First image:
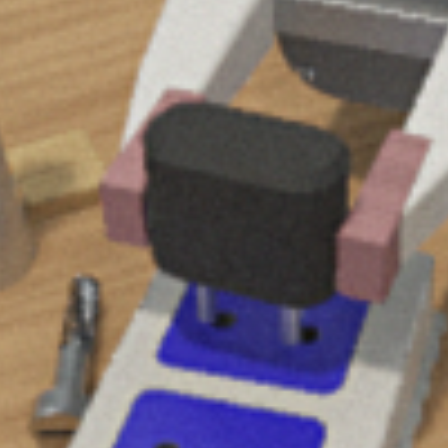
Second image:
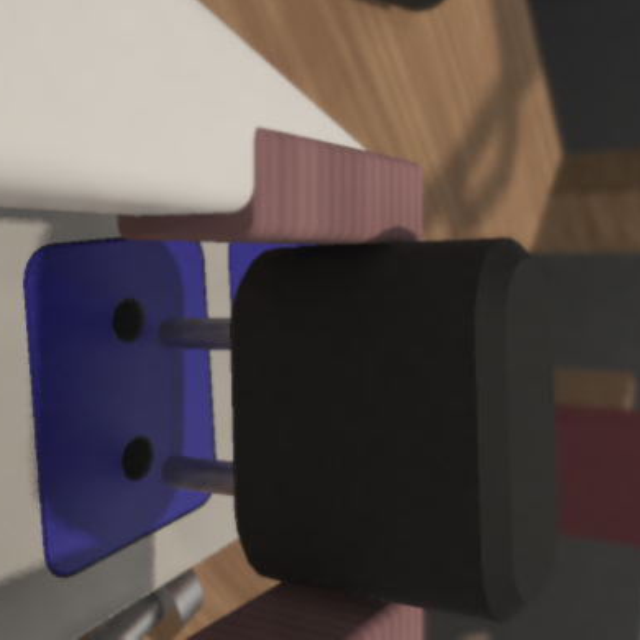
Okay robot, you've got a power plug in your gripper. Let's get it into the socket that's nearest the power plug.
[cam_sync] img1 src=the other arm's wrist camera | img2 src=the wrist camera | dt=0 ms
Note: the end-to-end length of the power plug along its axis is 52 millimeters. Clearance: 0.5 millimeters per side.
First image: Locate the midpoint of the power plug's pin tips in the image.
x=249, y=328
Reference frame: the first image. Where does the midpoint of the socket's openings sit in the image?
x=264, y=327
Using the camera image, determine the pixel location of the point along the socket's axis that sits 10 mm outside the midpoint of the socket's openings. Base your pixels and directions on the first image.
x=262, y=293
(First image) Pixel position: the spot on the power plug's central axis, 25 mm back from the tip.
x=247, y=241
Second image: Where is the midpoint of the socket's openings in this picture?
x=133, y=389
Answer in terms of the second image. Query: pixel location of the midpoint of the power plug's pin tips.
x=168, y=401
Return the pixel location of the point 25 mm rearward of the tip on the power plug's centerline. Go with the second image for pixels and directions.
x=322, y=412
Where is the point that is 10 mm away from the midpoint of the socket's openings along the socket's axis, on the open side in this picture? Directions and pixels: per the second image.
x=190, y=395
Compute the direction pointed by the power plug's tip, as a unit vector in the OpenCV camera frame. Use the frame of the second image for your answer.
[-0.87, 0.03, 0.50]
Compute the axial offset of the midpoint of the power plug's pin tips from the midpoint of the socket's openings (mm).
3 mm
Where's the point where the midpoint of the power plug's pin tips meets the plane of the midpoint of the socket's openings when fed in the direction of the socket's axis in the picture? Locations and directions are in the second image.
x=153, y=400
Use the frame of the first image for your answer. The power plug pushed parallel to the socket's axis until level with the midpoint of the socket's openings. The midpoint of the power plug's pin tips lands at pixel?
x=249, y=337
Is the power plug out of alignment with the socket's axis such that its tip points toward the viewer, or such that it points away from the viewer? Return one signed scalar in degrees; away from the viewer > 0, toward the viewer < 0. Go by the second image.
1
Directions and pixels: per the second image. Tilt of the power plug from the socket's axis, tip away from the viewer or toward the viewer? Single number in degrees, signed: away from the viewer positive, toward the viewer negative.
1
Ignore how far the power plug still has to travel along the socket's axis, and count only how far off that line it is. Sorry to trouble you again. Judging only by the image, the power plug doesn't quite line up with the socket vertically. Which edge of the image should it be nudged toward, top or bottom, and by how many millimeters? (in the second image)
Top, 1 mm
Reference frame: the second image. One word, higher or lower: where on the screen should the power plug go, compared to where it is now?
higher
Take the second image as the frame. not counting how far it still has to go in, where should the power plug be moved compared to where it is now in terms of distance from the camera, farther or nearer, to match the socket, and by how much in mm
nearer, 4 mm
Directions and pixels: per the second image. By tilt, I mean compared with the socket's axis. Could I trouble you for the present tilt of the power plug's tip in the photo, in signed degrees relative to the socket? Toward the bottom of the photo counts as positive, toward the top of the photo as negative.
+2°
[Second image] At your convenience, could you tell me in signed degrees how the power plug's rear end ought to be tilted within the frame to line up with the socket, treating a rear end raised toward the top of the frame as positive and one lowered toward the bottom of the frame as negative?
-2°
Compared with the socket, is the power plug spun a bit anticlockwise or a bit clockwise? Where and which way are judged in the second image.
clockwise
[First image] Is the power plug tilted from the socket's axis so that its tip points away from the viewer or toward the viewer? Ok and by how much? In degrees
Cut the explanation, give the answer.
0°
